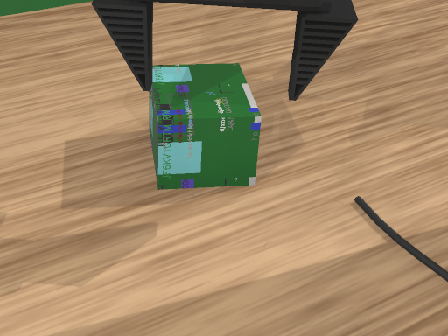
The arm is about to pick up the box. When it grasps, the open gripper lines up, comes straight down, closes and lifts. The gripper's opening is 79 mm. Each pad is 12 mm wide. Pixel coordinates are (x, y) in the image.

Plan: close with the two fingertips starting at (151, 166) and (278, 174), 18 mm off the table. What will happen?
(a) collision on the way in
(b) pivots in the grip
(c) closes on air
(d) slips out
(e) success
d
